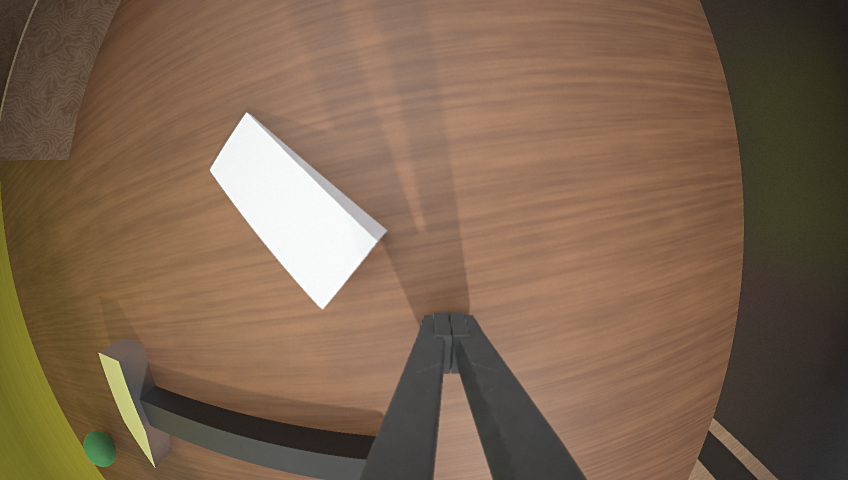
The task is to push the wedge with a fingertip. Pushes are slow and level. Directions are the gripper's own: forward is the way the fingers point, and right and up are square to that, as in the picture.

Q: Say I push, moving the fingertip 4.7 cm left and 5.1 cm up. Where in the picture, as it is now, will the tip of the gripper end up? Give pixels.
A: [344, 221]

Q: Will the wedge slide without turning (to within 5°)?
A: No.

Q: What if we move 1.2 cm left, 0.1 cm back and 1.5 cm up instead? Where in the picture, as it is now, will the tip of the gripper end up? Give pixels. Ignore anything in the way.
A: [422, 300]

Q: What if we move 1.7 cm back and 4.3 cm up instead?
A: [453, 245]

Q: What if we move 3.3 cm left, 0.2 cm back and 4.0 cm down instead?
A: [381, 398]

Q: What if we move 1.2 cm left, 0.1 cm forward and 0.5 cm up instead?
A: [423, 320]

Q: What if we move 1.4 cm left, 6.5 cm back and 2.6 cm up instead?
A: [412, 343]

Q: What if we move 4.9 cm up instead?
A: [451, 226]
